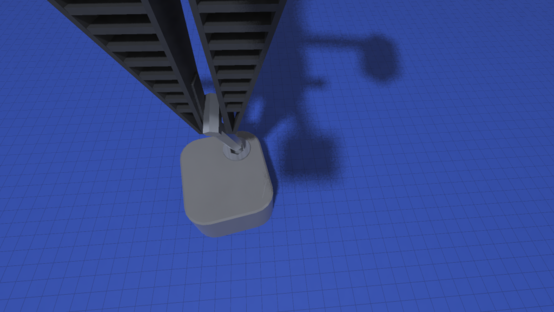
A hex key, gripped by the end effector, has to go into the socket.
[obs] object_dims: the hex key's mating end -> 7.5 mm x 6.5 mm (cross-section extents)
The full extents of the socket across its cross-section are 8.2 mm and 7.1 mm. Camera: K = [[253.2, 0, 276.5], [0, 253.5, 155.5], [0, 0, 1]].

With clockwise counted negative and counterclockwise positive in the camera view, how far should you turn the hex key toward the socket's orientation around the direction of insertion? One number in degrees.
+15°
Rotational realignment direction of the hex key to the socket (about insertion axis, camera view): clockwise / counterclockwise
counterclockwise
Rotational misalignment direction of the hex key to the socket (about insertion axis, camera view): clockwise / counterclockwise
clockwise
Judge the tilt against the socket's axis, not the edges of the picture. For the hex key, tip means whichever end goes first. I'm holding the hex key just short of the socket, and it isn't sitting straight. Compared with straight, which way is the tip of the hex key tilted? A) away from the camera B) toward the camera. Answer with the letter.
A
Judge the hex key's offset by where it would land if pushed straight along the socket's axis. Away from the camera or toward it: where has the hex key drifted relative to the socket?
Toward it
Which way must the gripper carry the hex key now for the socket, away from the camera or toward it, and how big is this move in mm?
Away from the camera, 3 mm.
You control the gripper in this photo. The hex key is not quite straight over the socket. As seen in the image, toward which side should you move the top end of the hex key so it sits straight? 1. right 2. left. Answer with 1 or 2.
1
